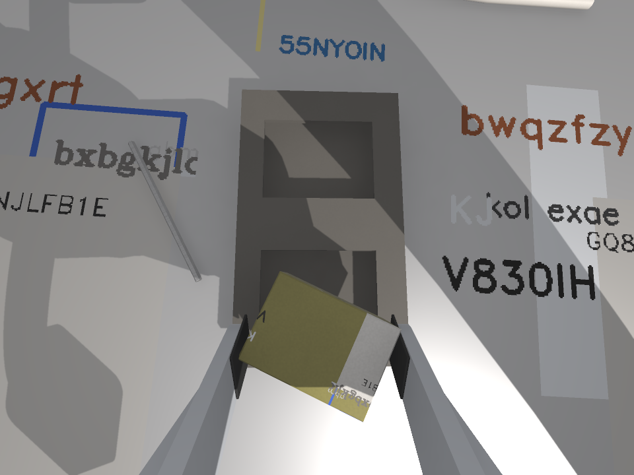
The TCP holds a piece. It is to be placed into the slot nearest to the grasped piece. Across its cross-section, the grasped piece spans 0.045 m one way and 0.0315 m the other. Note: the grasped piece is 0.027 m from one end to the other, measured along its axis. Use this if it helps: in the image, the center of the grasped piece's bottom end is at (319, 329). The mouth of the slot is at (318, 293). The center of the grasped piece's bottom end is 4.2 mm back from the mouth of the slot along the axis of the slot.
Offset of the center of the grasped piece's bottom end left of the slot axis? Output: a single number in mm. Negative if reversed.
0
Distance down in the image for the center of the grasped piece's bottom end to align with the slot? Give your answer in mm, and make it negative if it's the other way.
-15
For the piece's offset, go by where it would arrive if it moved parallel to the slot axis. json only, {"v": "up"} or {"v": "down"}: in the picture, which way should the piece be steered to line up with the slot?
{"v": "up"}
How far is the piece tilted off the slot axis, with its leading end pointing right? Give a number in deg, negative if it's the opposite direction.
2.0
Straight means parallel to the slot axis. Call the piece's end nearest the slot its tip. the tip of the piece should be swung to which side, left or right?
left
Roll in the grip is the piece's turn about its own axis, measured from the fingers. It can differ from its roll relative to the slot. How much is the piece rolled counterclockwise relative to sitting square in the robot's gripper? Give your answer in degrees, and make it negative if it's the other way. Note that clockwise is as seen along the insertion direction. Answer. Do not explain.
-25.2
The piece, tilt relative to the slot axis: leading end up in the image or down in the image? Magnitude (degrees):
0.1 deg up
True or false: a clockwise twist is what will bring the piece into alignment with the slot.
False
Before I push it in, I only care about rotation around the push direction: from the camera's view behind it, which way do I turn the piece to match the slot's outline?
Counterclockwise
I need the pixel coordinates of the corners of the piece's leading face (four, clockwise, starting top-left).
(288, 274), (381, 318), (352, 388), (256, 340)
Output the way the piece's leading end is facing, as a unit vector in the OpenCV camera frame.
[0.00, 0.14, 0.99]
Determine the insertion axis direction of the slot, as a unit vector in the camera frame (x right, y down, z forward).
[-0.04, 0.14, 0.99]
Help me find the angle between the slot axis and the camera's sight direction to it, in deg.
3.6
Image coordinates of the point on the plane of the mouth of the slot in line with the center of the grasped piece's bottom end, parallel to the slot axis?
(318, 328)
